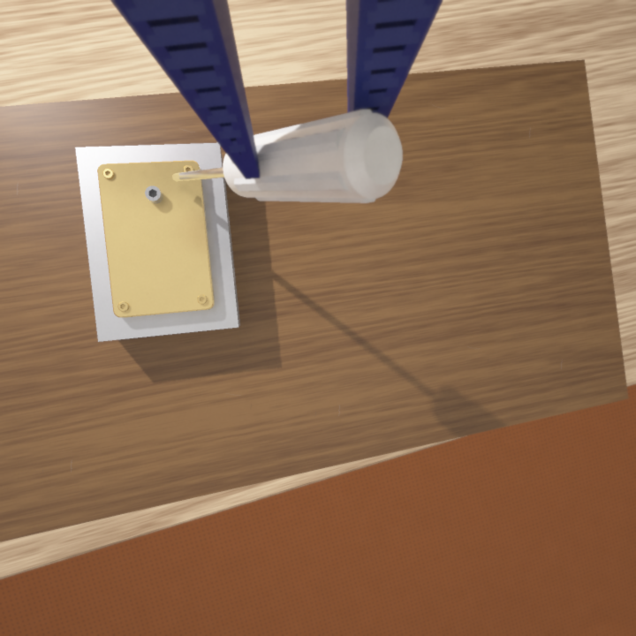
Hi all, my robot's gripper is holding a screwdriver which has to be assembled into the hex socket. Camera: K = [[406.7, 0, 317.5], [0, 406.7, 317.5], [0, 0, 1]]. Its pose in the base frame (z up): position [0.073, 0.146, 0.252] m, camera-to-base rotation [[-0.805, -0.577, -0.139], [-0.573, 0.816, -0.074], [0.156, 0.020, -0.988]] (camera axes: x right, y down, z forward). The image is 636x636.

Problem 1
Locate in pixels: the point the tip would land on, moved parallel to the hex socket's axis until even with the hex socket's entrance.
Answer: (177,179)
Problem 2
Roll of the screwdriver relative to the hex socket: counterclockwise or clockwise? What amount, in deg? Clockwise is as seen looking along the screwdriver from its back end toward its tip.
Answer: Hard to tell from this view: probably between 8.0 deg clockwise and 22.0 deg counterclockwise. A closer look or another angle would help.
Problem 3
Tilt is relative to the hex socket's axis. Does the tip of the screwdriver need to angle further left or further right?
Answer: Further right
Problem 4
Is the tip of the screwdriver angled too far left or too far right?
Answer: Too far left
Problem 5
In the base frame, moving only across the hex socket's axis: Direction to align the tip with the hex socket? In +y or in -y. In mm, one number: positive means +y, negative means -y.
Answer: 12.6
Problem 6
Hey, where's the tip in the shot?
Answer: (175,177)
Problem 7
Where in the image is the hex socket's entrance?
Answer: (152,193)
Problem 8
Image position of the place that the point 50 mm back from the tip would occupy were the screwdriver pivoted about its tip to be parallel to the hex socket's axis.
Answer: (149,133)
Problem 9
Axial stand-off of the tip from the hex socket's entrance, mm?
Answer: 3.7 mm
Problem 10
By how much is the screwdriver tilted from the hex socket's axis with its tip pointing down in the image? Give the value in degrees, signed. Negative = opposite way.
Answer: -12.5
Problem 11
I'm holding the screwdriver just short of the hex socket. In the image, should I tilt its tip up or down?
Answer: Down
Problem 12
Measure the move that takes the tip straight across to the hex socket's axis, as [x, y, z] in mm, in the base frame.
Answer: [5.2, 12.6, 0.0]
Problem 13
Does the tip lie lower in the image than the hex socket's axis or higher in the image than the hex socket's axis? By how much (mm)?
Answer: Higher, 7.2 mm
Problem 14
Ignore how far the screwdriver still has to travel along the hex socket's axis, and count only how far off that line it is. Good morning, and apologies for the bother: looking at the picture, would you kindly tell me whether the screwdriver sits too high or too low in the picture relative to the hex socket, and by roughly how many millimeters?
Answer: Too high, by 7.2 mm
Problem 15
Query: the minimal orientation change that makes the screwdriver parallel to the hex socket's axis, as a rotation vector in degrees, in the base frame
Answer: [-6, 31, 0]
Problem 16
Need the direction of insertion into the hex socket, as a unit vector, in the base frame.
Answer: [0.00, 0.00, -1.00]
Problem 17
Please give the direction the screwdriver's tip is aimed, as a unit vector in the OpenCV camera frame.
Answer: [-0.60, -0.23, 0.77]
